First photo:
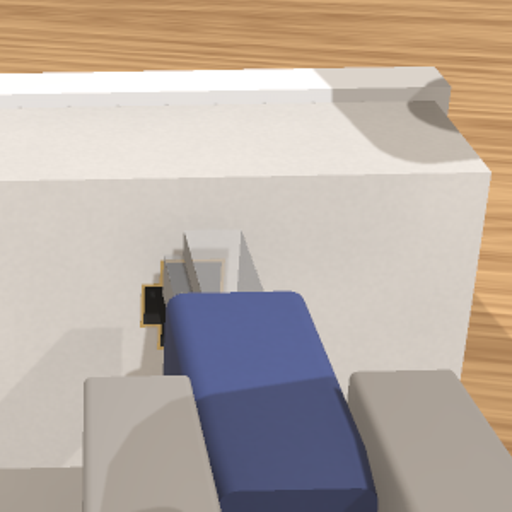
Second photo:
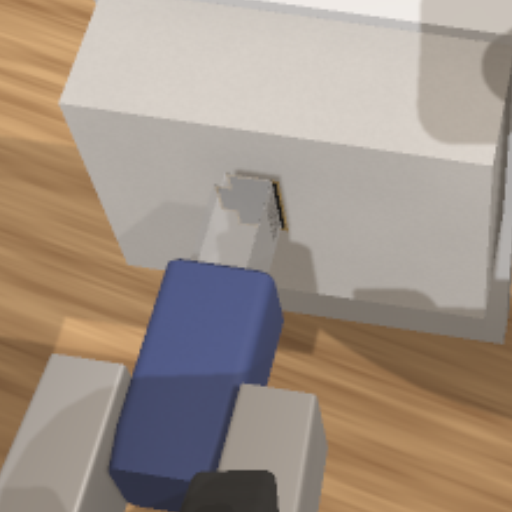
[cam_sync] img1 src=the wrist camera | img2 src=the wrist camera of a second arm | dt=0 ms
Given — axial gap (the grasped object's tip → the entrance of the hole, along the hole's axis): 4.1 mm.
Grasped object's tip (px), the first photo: [209, 272]
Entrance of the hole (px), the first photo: [190, 304]
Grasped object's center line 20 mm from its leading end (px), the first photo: [240, 372]
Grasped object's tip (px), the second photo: [254, 199]
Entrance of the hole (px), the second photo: [258, 203]
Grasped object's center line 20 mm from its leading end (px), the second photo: [219, 321]
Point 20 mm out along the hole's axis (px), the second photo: [225, 319]
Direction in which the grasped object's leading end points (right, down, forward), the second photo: [0.16, -0.89, 0.43]
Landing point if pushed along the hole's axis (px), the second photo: [260, 176]
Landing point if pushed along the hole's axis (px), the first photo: [204, 254]
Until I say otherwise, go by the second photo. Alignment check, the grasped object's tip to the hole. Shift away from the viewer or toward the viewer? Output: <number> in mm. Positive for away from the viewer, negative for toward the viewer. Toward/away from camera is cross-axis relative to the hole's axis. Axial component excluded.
7.1
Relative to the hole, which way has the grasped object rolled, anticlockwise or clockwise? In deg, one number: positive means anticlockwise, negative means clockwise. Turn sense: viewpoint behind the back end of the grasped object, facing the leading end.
0
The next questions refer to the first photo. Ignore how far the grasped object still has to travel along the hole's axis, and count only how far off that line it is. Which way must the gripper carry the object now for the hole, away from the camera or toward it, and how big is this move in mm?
Away from the camera, 6.4 mm.
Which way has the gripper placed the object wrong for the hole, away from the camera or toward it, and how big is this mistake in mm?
Toward the camera, 6.4 mm.
